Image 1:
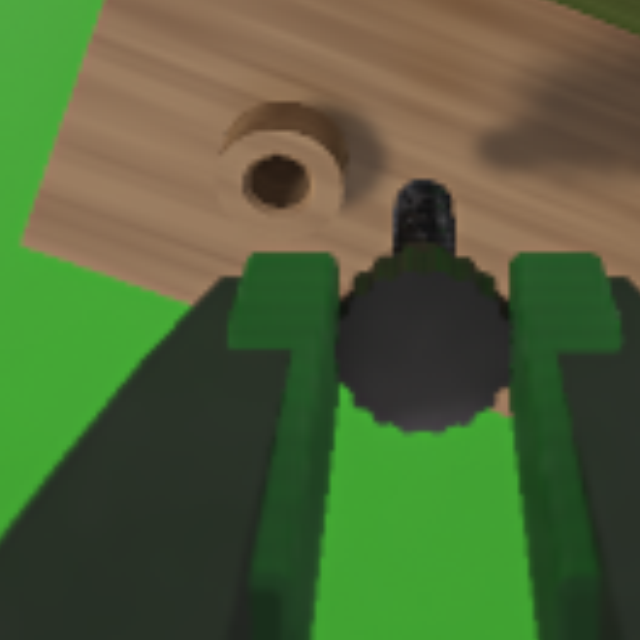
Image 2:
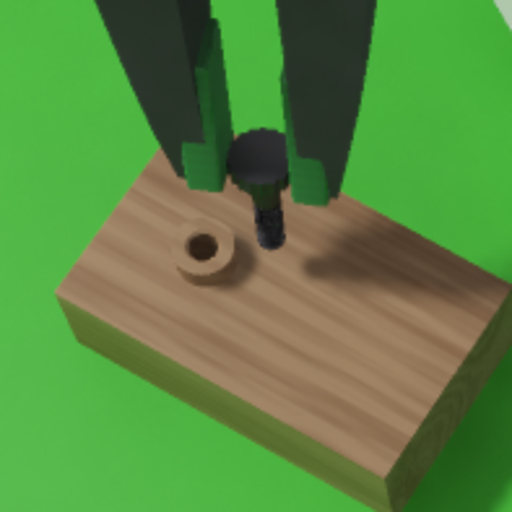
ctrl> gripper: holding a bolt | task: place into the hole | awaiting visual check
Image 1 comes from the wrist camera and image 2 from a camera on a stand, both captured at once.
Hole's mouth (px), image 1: (278, 185)

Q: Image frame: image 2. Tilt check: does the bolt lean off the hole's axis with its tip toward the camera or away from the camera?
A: Toward

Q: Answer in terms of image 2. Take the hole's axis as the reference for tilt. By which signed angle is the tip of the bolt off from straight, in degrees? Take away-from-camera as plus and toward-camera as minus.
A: -8°
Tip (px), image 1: (423, 204)
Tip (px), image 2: (271, 239)
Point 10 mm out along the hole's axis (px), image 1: (262, 255)
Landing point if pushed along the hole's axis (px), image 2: (274, 249)
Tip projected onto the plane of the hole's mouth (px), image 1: (424, 178)
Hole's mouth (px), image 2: (202, 246)

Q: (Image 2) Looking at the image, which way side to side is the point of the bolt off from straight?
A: Left

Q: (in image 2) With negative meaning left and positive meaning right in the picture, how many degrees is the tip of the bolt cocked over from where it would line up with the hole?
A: -6°

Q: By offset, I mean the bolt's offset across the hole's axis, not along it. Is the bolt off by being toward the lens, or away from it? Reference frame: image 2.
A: Toward the lens, 4.7 mm.

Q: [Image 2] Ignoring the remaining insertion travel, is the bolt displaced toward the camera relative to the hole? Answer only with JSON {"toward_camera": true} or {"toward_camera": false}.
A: {"toward_camera": true}
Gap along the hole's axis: 4.1 mm
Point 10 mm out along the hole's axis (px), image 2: (194, 220)
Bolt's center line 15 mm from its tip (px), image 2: (265, 187)
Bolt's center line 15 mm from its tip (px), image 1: (423, 291)

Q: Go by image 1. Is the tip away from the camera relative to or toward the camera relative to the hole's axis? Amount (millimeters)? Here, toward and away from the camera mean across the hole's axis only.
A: 2.8 mm toward

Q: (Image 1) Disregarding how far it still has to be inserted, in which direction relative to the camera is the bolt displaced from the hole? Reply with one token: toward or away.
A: toward

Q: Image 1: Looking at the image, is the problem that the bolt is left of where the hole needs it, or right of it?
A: It's right of it.
